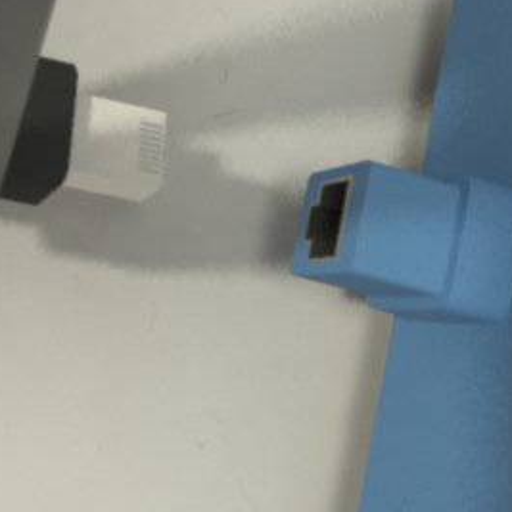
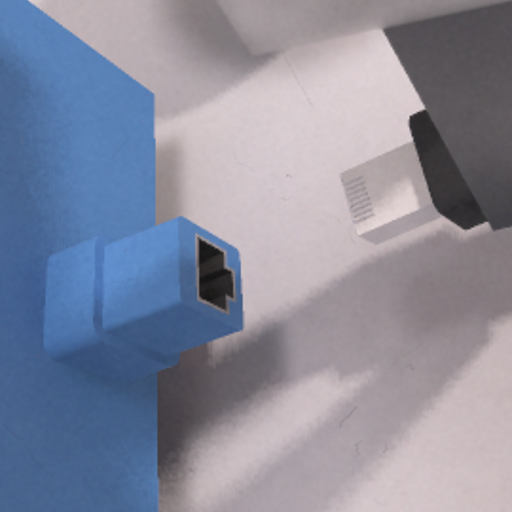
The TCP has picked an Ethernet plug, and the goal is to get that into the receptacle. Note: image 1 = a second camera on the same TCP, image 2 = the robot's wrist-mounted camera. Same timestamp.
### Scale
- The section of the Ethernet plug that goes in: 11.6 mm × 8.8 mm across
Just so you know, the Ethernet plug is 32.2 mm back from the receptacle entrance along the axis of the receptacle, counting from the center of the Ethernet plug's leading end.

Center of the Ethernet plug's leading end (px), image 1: [154, 158]
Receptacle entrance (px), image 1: [328, 220]
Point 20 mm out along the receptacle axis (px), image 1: [215, 188]
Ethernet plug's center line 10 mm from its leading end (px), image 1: [90, 144]
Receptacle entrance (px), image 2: [212, 274]
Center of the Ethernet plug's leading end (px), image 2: [357, 210]
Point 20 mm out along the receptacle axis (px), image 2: [307, 238]
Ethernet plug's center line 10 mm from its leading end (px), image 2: [409, 187]
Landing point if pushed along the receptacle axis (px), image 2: [196, 270]
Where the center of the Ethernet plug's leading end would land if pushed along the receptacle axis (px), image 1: [345, 212]

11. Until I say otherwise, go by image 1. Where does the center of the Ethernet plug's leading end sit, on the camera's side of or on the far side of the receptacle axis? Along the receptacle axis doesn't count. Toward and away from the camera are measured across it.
Camera's side

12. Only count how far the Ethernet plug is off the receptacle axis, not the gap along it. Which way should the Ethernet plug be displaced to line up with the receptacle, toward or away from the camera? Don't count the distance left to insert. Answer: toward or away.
away

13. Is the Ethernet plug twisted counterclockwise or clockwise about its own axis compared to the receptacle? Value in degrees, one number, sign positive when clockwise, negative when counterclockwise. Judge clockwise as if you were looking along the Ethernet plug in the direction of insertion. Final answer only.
-10

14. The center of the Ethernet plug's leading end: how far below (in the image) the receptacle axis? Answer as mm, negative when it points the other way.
-1.8

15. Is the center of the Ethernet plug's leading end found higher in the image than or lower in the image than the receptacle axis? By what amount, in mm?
1.8 mm higher

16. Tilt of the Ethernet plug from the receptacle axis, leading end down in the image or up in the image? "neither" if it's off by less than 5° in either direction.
neither
